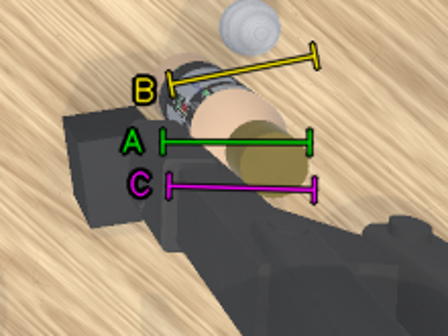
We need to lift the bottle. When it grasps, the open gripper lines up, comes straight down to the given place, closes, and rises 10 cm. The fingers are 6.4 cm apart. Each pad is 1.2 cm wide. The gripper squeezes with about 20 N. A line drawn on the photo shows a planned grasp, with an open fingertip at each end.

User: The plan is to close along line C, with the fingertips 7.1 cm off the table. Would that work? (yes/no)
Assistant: no
